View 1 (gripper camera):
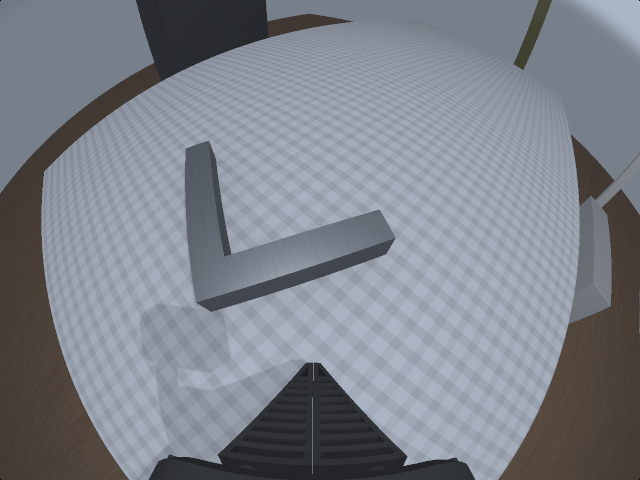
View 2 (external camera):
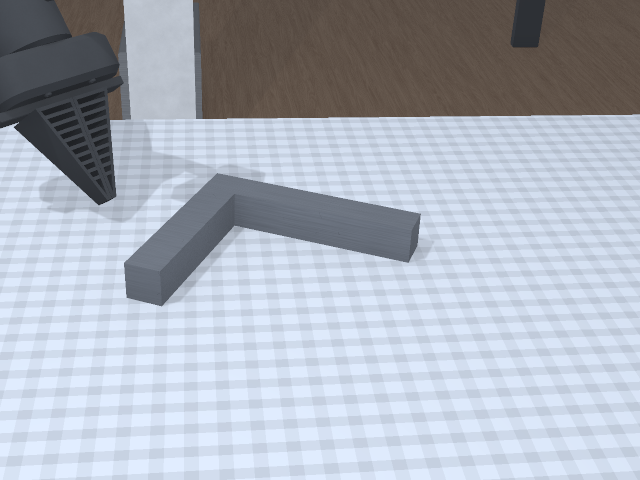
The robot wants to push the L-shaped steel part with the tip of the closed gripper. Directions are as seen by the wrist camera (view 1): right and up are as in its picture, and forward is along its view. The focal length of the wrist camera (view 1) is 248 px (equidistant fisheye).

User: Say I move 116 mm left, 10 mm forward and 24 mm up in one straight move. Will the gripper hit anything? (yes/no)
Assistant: no

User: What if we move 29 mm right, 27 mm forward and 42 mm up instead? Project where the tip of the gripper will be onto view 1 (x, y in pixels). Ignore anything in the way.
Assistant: [362, 285]

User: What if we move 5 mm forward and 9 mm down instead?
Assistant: [313, 380]
